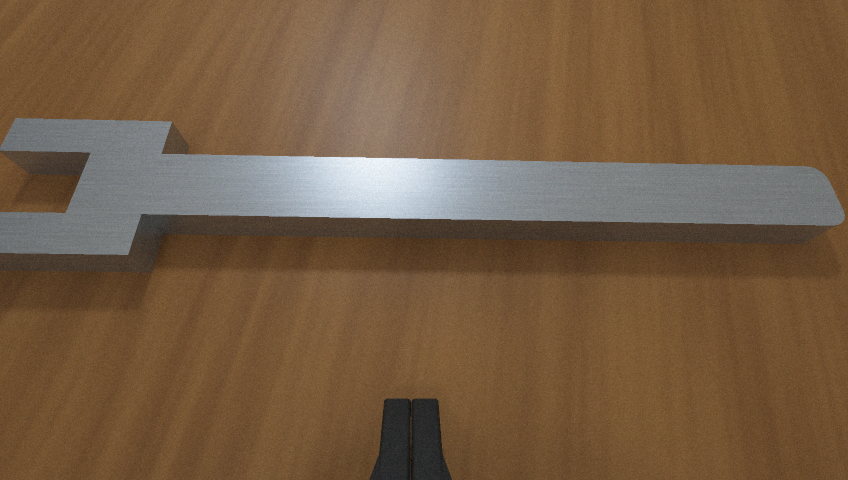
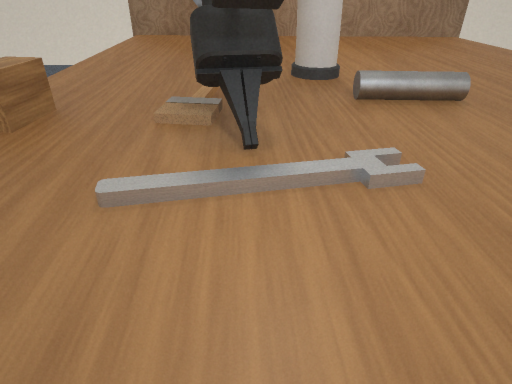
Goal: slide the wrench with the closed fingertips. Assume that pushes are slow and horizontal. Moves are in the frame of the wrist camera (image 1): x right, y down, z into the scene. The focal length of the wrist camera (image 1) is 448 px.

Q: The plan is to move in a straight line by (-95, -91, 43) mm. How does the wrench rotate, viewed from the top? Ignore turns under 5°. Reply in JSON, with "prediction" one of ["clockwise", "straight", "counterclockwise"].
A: {"prediction": "clockwise"}

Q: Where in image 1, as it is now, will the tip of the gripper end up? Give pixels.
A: (142, 109)
